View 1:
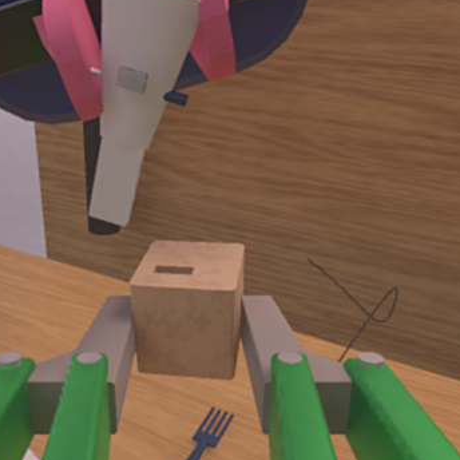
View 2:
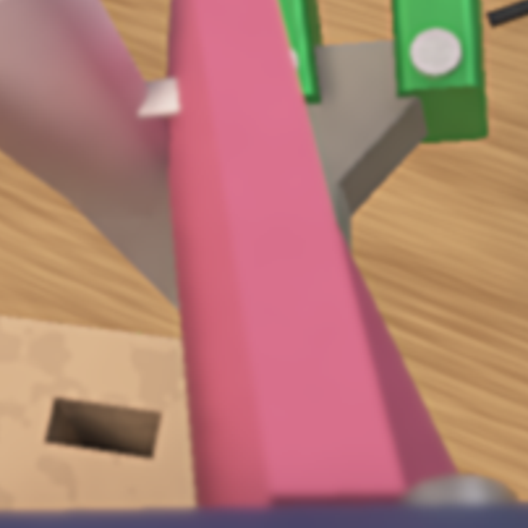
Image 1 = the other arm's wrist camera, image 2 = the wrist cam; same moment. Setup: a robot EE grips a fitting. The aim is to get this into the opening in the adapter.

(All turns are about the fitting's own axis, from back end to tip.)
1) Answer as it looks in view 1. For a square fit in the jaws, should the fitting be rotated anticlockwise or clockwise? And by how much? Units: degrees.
14.8° anticlockwise

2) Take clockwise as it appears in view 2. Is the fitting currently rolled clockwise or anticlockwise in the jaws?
Clockwise
